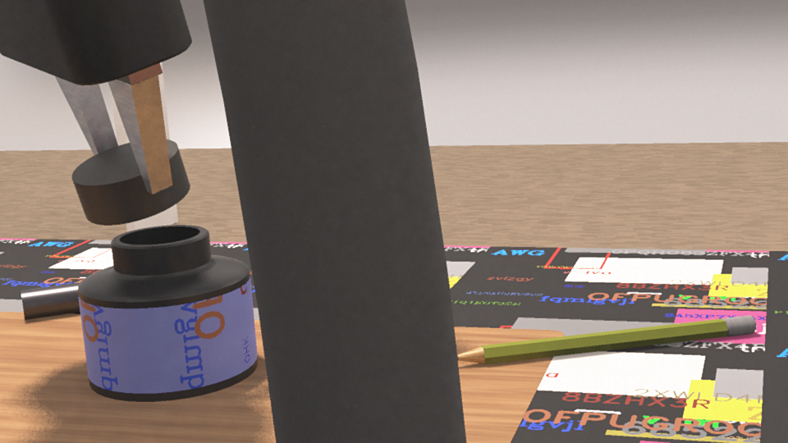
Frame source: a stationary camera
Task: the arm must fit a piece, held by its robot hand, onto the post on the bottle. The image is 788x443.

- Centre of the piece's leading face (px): [138, 200]
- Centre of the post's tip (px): [160, 235]
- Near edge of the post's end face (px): [161, 245]
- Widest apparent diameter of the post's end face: 95 px
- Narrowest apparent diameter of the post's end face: 19 px
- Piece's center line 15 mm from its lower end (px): [128, 171]
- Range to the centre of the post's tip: 54.9 cm
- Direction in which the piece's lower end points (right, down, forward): [0.21, 0.88, 0.42]
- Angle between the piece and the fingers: 0 deg
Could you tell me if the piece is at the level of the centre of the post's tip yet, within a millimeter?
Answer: No
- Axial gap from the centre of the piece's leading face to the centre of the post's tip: 14 mm
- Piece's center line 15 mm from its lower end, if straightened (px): [134, 168]
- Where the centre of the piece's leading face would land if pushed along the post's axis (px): [141, 229]
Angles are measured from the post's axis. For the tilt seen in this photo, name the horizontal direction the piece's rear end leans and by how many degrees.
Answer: Left, 11°
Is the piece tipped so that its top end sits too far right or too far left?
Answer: left
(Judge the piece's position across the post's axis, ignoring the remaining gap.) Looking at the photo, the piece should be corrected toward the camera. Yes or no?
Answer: Yes
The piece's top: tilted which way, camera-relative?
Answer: Toward the camera.
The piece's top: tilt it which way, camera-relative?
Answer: Away from the camera.
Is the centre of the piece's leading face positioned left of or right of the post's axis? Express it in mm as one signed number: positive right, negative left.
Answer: -8
